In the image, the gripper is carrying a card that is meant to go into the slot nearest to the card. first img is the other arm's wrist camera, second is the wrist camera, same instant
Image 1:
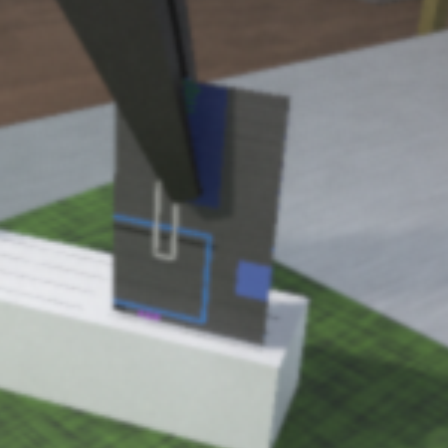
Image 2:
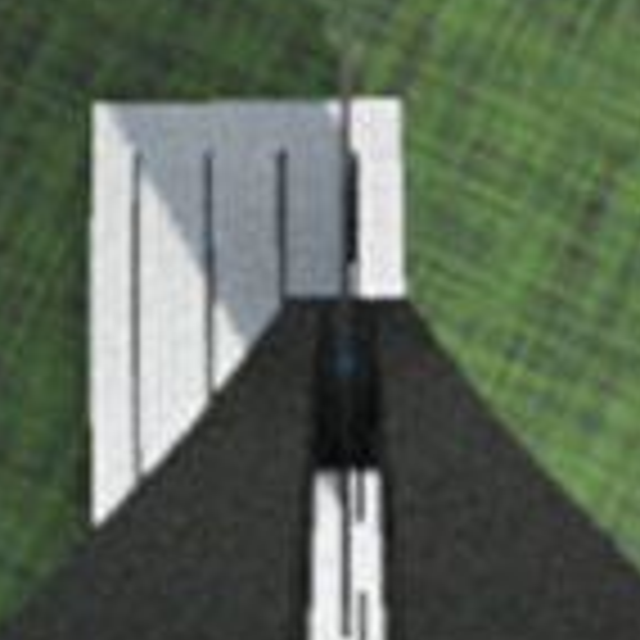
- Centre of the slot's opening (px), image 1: [184, 332]
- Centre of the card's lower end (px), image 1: [186, 327]
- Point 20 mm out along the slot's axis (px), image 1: [187, 281]
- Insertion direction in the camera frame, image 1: [-0.05, 0.88, 0.47]
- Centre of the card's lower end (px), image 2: [349, 334]
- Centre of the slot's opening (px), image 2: [358, 335]
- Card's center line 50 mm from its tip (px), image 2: [347, 325]
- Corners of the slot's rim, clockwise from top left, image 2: [350, 156], [359, 156], [365, 516], [356, 516]
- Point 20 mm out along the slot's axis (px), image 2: [359, 331]
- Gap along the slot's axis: 1.3 mm
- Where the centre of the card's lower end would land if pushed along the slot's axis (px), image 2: [349, 334]
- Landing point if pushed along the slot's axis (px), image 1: [185, 330]
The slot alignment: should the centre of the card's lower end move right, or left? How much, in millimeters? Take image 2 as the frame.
Right, 1.3 mm
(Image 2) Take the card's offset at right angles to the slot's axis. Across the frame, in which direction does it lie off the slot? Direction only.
left
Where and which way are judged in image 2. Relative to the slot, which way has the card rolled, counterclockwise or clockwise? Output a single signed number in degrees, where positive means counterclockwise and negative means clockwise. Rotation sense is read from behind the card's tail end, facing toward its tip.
-0.9
